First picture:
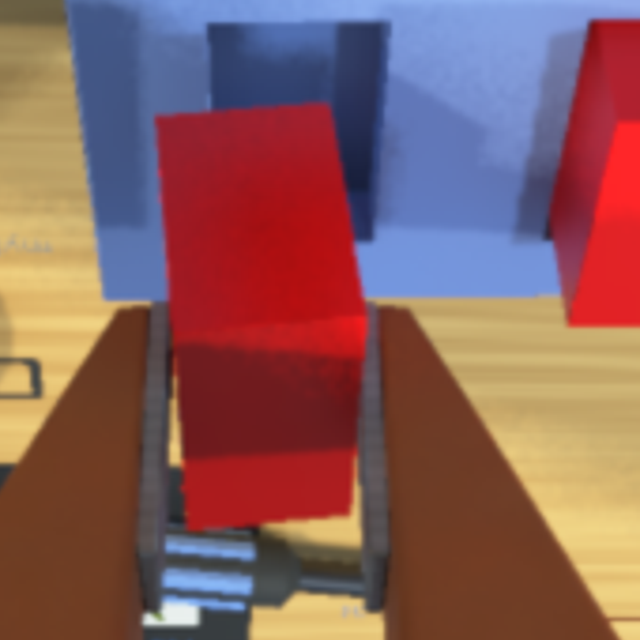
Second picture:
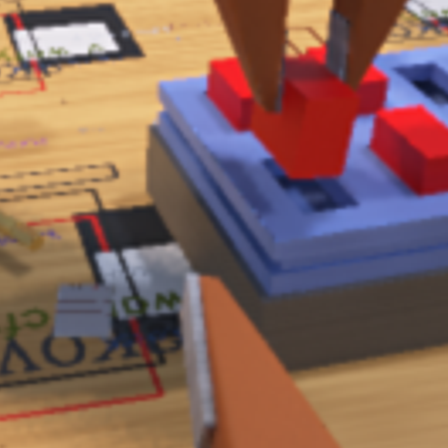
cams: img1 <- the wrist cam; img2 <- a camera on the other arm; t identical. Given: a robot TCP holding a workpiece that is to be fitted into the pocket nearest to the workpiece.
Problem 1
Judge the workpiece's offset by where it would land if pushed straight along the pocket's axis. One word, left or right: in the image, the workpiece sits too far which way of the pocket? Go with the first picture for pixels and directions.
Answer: left
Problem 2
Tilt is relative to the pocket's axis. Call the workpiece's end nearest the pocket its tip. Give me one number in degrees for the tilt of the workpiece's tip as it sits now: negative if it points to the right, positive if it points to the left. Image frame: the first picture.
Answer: +5°
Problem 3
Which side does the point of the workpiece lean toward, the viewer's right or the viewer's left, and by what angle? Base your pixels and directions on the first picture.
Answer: The viewer's left, 5°
